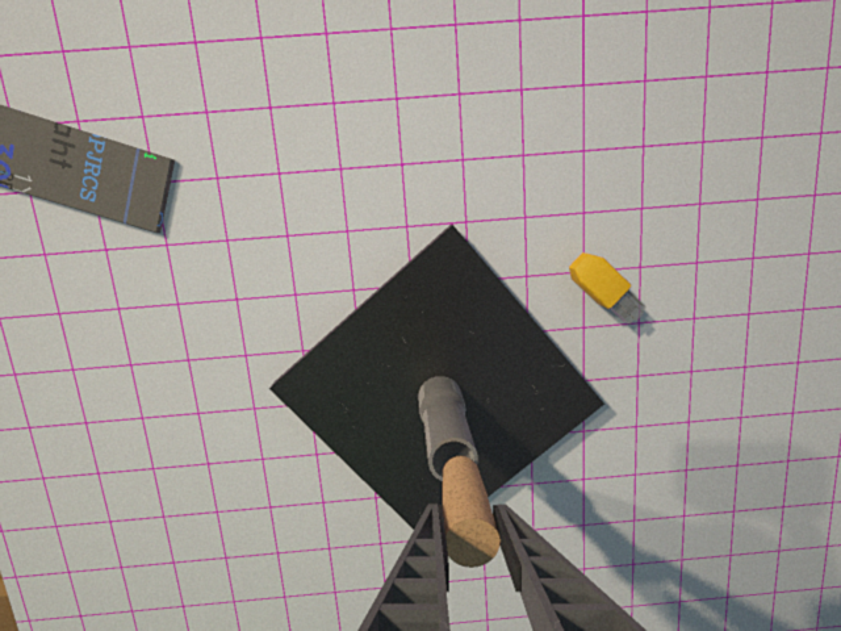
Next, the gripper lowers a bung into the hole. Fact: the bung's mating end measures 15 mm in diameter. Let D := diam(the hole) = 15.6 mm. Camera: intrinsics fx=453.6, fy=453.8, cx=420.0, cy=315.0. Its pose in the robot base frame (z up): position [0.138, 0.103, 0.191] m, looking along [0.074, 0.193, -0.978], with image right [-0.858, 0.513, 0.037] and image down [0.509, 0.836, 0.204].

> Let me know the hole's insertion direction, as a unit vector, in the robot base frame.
[0.00, 0.00, -1.00]

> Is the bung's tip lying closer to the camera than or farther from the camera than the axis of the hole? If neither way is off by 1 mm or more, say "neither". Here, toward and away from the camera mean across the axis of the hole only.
farther

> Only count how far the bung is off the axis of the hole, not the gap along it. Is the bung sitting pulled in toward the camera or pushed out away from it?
Pushed out away from the camera, 3.9 mm.

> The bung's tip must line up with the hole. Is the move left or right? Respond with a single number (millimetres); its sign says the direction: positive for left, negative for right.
1.8

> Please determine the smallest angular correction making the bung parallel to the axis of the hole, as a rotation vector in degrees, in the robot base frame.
[-1, -2, 0]

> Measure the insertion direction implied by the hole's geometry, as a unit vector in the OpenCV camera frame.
[-0.04, -0.20, 0.98]

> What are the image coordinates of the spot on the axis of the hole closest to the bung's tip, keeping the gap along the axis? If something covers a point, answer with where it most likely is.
(453, 463)

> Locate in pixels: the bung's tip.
(460, 472)

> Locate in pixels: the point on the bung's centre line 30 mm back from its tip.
(469, 526)

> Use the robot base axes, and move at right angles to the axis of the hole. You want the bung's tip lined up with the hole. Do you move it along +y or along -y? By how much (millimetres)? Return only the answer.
-y, 4.3 mm

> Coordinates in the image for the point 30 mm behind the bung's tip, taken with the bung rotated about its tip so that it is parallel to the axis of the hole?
(473, 526)

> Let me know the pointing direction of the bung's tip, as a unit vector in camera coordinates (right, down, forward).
[0.00, -0.20, 0.98]

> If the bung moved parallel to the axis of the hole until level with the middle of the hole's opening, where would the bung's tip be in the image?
(459, 468)
